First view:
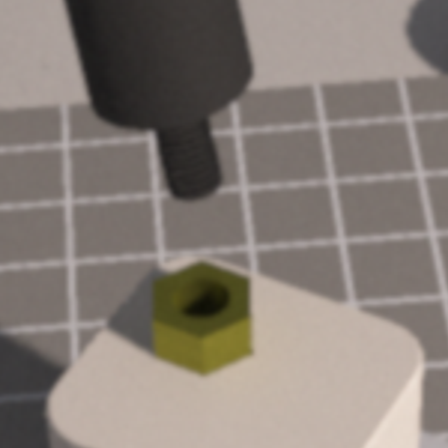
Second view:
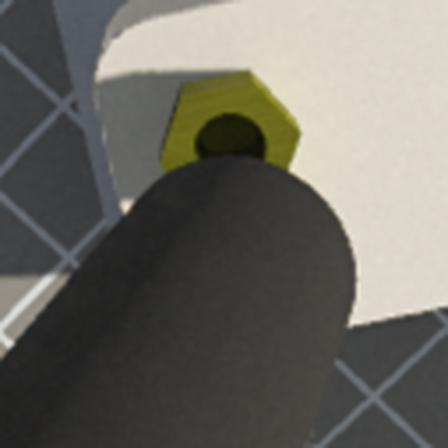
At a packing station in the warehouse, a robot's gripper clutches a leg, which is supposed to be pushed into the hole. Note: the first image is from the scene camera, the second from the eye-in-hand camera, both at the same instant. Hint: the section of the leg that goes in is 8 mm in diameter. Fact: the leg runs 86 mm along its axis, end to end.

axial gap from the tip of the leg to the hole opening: 25 mm
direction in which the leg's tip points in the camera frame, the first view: [0.21, 0.74, 0.63]
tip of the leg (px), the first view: (196, 186)
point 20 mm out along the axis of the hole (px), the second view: (236, 192)
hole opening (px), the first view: (201, 298)
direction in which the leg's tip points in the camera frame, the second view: [0.20, -0.34, 0.92]
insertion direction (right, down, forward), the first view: [0.05, 0.66, 0.75]
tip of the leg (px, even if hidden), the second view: (262, 227)
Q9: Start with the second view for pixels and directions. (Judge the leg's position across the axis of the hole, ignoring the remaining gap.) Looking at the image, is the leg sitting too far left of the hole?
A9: No
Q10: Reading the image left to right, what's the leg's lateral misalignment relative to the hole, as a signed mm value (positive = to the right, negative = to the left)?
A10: +2 mm
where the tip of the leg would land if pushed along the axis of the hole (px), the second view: (251, 169)
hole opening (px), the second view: (230, 149)
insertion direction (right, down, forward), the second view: [0.00, -0.34, 0.94]
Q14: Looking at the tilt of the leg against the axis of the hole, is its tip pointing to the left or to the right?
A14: right
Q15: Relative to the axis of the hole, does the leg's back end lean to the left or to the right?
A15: left
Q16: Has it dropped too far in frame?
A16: Yes
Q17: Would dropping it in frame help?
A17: No
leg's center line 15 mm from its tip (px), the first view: (173, 92)
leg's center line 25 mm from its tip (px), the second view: (216, 306)
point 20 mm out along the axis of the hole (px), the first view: (195, 195)
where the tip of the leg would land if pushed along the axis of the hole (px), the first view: (203, 314)
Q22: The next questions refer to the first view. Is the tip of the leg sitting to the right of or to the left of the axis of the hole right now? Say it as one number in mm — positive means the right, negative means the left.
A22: 0
